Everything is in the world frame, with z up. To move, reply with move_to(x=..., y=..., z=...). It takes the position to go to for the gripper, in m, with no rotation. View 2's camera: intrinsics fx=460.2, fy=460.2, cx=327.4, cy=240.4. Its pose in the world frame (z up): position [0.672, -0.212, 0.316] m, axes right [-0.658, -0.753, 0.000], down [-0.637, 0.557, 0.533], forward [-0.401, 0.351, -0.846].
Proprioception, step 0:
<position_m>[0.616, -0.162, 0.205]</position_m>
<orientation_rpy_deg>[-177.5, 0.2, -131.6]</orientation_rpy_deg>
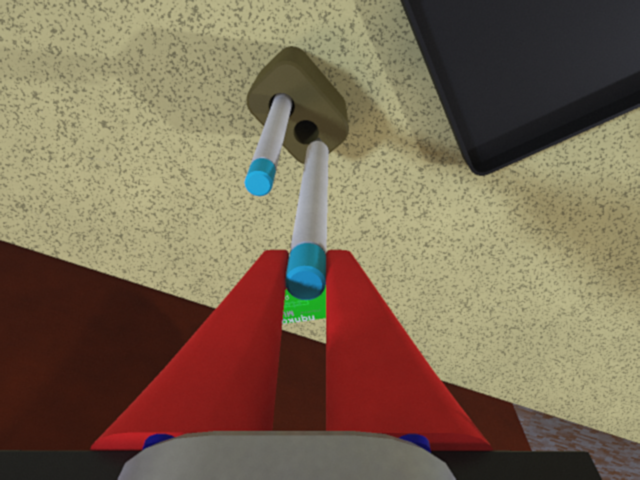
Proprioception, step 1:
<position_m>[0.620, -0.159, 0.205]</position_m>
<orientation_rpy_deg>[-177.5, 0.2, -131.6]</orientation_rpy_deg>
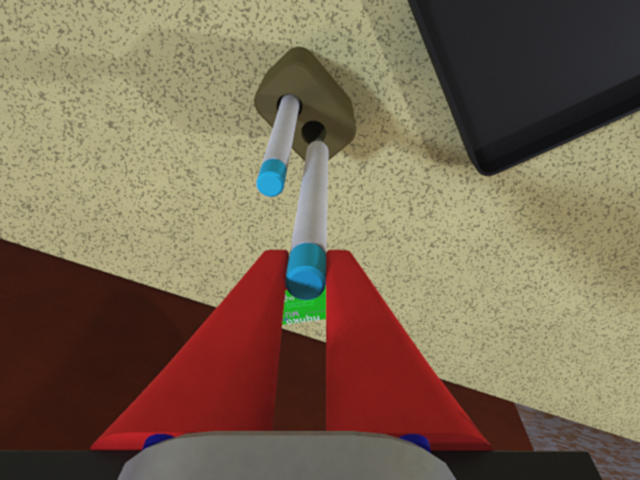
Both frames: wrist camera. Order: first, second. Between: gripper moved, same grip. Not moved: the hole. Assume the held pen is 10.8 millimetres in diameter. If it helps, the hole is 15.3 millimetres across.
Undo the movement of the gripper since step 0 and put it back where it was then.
move_to(x=0.616, y=-0.162, z=0.205)

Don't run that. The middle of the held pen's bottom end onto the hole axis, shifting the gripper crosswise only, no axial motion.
move_to(x=0.619, y=-0.153, z=0.205)
